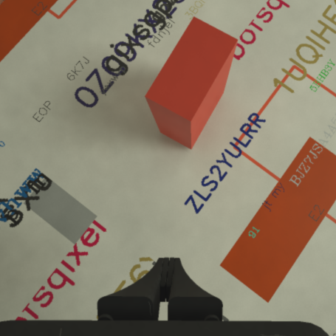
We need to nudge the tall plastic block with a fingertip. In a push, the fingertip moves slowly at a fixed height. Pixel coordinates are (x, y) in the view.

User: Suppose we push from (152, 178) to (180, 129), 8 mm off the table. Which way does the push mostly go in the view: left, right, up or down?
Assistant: up

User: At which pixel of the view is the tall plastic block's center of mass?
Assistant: (192, 94)

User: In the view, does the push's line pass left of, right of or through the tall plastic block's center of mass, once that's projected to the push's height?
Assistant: Through it

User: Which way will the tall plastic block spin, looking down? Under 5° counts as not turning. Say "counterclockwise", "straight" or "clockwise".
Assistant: straight
